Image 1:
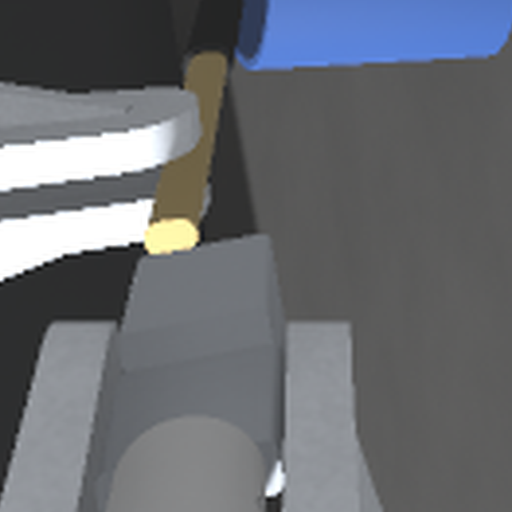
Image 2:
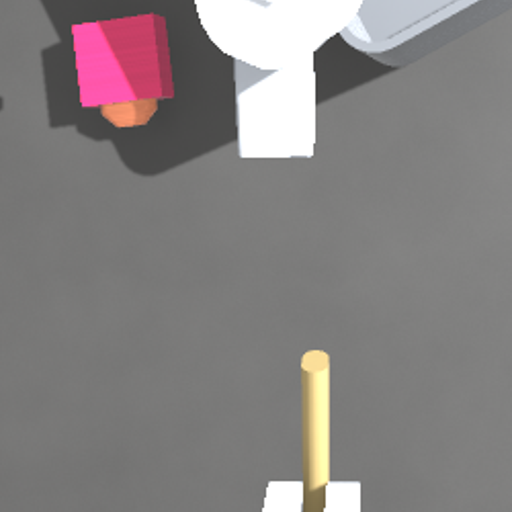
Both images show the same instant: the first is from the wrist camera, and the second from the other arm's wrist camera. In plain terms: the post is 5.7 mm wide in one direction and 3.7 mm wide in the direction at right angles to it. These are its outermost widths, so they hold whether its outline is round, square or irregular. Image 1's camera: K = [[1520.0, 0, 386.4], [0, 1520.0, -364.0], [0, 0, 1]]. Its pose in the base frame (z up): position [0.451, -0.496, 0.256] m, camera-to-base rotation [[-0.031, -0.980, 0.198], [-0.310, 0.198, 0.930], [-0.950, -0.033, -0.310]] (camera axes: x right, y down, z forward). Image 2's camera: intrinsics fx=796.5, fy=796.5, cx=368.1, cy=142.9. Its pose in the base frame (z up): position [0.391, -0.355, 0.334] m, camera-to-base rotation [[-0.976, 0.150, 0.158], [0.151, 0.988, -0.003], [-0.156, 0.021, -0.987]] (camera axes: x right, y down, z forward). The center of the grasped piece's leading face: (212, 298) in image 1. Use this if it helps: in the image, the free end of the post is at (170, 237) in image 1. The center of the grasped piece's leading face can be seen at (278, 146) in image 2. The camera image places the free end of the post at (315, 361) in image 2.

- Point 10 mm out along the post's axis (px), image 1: (162, 277)
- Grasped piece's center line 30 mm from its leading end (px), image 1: (189, 486)
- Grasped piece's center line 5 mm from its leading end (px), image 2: (277, 110)
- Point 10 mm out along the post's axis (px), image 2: (314, 296)
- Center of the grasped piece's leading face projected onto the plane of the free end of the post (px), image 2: (282, 335)
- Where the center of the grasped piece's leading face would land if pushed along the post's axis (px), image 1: (228, 178)

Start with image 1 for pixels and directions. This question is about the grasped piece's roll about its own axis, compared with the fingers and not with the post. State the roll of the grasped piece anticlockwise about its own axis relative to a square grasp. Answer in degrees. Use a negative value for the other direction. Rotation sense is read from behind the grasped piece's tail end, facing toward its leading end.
+11

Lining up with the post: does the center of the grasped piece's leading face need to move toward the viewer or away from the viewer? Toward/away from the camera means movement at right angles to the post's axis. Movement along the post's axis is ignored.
Away

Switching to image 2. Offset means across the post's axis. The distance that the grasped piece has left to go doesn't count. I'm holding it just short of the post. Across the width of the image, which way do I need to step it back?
To the right.
